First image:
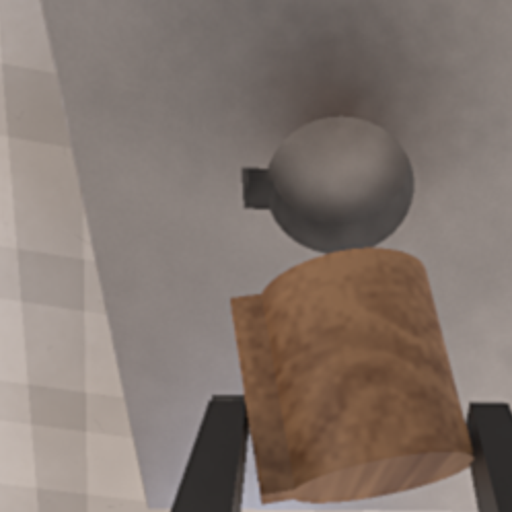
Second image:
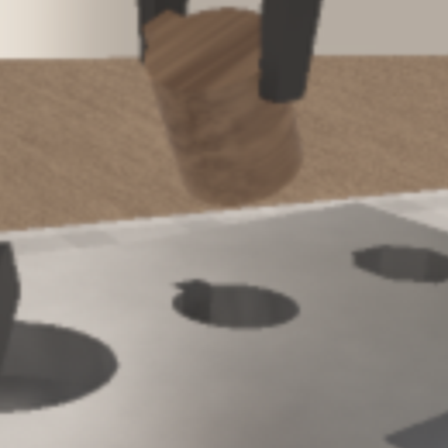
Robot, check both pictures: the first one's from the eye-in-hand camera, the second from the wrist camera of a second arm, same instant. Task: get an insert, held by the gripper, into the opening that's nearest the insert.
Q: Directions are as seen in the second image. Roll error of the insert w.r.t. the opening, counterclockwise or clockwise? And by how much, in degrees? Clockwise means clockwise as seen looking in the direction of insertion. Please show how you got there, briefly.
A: Across its leading end, its midline runs from (195, 197) to (285, 128)
Matched to the opening, that would run from (195, 197) to (285, 128)
So it's rolled about 0°
Answer: 0°
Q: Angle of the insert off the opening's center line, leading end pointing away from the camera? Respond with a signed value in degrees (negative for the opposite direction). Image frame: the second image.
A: 29
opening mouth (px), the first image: (339, 190)
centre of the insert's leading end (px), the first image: (343, 292)
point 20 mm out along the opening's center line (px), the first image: (341, 232)
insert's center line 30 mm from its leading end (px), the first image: (373, 437)
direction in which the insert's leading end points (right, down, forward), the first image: [-0.18, -0.93, 0.33]
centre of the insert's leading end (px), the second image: (241, 162)
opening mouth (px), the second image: (236, 305)
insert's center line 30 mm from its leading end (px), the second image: (218, 73)
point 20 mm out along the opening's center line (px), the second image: (241, 236)
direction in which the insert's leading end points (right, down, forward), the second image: [0.13, 0.71, 0.69]
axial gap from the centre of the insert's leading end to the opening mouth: 40.8 mm
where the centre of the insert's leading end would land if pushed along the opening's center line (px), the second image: (231, 306)
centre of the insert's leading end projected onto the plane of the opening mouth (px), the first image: (339, 196)
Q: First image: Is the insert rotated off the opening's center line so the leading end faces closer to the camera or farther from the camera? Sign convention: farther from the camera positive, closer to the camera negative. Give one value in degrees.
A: -30
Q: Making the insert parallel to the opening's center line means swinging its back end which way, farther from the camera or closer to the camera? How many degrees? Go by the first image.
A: closer, 30°
